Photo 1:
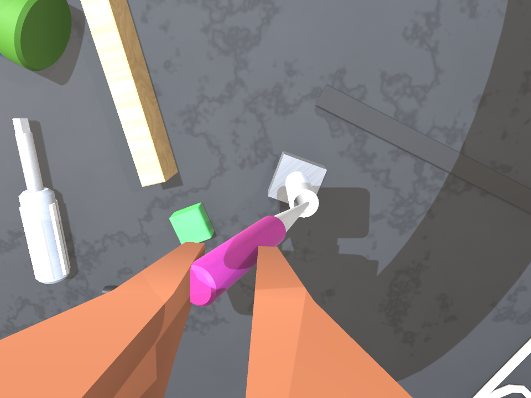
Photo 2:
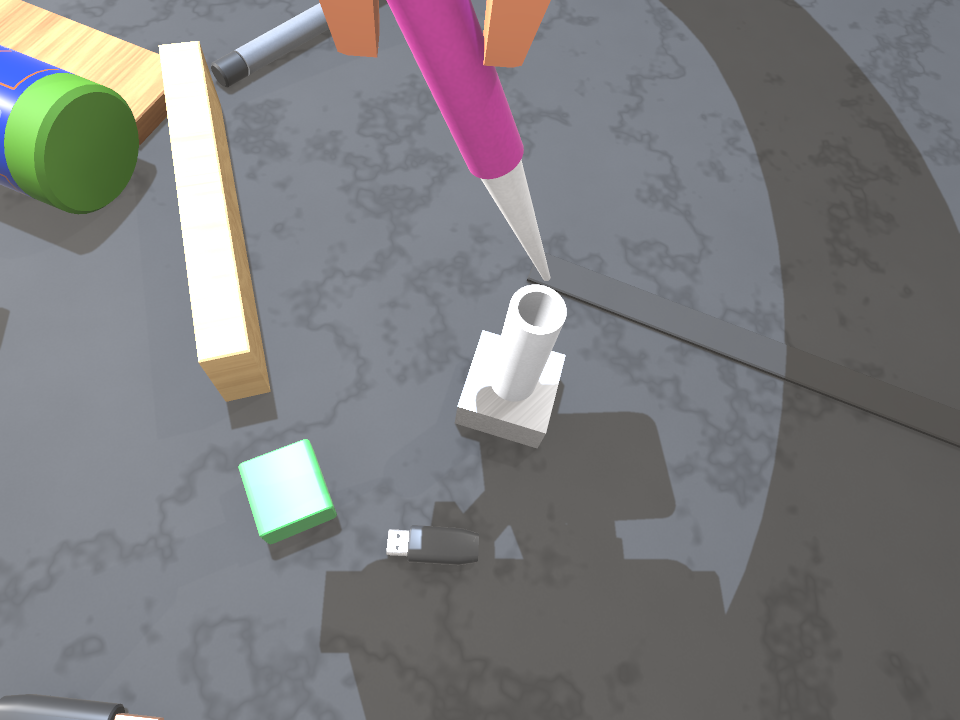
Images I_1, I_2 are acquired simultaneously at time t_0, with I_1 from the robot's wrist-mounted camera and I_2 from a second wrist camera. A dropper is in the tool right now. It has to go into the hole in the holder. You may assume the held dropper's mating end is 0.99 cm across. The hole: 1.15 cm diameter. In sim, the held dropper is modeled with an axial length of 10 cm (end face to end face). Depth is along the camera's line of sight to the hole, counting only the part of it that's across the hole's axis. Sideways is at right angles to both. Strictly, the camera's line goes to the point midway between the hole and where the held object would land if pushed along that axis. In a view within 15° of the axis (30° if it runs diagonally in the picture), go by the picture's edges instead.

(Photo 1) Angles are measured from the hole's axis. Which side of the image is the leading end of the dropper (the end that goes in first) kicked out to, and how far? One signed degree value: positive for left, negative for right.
-21.5°

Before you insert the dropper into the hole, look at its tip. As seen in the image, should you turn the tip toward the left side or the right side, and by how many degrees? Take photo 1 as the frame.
The left side, 21.5 degrees

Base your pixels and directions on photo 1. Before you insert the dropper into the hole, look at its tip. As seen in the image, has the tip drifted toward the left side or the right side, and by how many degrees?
The right side, 21.5 degrees

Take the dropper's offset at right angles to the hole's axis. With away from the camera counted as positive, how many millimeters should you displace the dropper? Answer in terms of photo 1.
3 mm

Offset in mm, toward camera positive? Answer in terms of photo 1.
3 mm

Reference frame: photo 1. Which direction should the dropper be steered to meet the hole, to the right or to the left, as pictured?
It should be steered to the left.

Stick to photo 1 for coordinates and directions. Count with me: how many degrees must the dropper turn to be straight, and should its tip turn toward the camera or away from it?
10.7 degrees, toward the camera.

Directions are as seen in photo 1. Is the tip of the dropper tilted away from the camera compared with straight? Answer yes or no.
yes
